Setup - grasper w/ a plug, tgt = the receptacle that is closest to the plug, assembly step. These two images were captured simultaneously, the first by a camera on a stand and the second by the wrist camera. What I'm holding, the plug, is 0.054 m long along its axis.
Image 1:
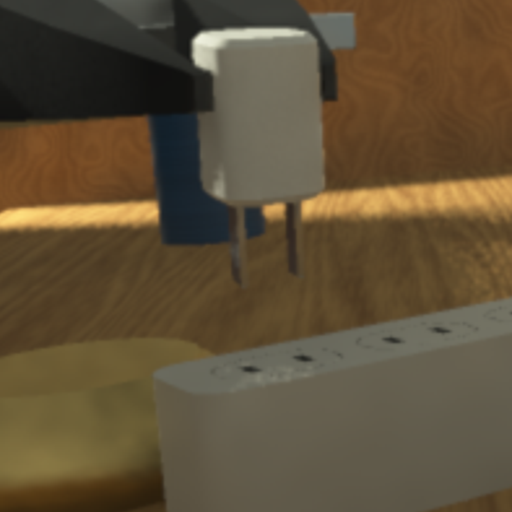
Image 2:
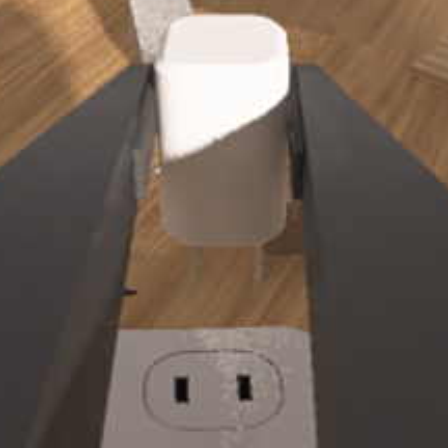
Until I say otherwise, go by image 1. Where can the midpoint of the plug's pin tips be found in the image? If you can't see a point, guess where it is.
(268, 280)

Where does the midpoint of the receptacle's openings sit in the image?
(277, 363)

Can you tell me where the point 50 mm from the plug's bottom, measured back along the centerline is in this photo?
(255, 52)

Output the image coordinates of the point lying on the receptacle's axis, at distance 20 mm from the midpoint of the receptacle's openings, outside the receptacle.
(268, 276)

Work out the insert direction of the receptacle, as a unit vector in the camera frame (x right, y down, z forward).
[0.07, 0.99, 0.10]

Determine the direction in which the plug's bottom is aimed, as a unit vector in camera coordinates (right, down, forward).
[0.02, 0.99, 0.17]

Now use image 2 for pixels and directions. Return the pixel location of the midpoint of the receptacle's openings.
(213, 388)

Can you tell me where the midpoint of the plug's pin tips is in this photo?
(225, 292)

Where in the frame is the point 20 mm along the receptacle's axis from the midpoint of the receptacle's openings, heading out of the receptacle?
(212, 319)

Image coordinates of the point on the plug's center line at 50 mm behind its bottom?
(222, 60)

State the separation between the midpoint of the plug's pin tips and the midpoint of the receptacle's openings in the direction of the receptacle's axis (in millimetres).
20 mm

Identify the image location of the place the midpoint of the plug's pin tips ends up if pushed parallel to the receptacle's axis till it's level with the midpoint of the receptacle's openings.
(226, 362)

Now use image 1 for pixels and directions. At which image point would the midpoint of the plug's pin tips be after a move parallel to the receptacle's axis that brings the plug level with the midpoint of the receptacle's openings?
(277, 371)

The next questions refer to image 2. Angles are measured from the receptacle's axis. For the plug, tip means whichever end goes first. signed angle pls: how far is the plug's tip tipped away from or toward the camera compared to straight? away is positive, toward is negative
-5°

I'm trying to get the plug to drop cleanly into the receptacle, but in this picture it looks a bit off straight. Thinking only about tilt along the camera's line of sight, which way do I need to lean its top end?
Toward the camera

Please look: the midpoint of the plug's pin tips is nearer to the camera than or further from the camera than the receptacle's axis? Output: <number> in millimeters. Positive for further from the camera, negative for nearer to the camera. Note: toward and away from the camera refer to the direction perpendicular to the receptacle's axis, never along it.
+8

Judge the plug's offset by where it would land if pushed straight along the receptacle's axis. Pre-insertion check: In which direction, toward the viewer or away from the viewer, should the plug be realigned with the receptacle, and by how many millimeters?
Toward the viewer, 8 mm

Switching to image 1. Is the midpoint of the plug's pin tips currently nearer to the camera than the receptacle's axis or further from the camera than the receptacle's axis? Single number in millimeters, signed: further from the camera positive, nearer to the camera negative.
-8

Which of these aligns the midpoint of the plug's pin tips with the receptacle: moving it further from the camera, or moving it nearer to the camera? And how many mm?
Further, 8 mm
